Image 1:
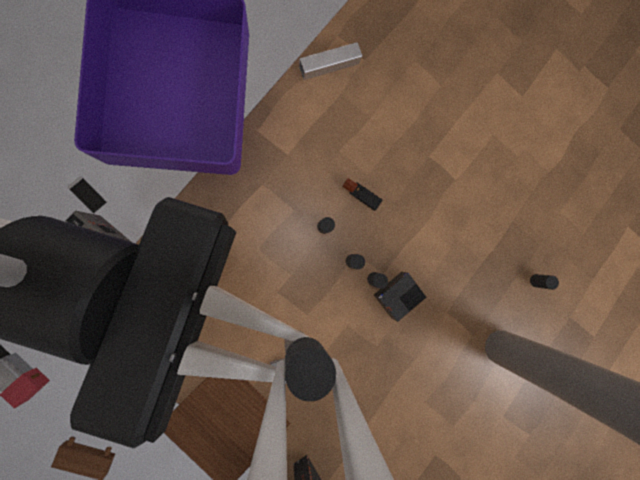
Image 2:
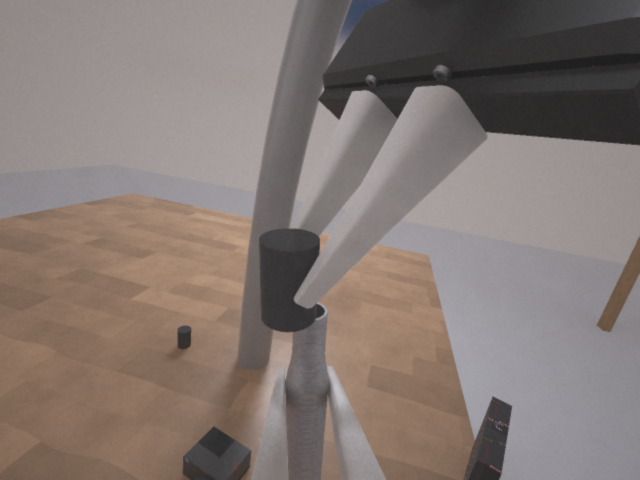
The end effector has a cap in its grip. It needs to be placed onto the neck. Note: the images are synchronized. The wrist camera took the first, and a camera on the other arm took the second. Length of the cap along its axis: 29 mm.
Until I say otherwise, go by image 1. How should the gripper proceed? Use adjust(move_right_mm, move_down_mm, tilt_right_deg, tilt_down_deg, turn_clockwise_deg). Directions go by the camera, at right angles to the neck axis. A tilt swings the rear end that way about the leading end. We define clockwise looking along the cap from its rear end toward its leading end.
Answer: adjust(0.7, 8.7, 1, 1, 0)
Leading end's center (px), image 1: (305, 358)
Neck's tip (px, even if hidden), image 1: (306, 377)
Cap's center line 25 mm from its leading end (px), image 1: (310, 371)
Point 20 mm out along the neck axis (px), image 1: (311, 391)
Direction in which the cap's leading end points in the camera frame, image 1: [-0.11, 0.15, 0.98]
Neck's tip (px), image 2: (310, 310)
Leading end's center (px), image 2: (288, 315)
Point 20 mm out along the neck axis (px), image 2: (313, 260)
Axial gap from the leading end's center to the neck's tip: 0.3 mm
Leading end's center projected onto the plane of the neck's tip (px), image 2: (288, 316)
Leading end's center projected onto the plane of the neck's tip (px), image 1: (305, 358)
